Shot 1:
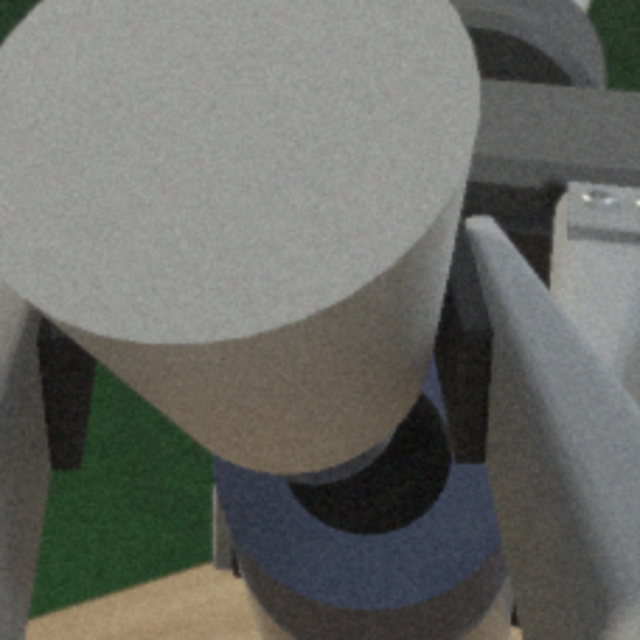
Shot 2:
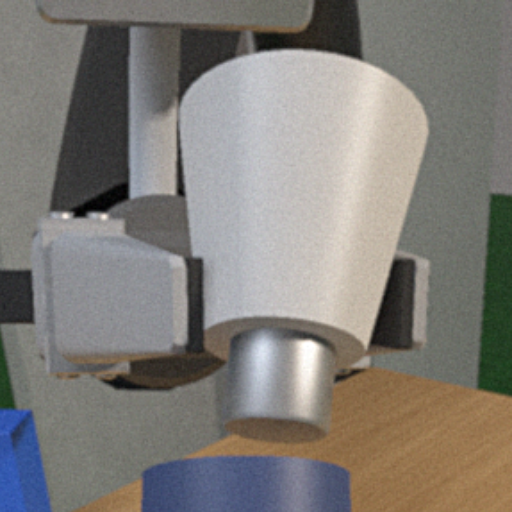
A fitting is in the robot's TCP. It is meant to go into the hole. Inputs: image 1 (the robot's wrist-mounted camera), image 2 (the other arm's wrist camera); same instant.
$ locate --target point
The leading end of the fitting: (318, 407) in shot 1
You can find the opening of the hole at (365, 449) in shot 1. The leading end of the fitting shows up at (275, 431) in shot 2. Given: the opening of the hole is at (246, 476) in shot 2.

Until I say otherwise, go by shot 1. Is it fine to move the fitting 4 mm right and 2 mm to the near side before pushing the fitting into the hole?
No. Tilt the fitting's back end 5° right, pivoting on its tip. Then make that move, and slide it straight in.
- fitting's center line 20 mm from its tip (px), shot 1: (279, 298)
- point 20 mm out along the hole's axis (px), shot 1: (354, 349)
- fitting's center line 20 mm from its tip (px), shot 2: (287, 299)
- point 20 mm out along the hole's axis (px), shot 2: (246, 343)
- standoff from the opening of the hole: 7 mm
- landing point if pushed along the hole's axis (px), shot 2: (275, 476)
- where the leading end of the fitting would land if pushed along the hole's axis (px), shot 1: (323, 438)
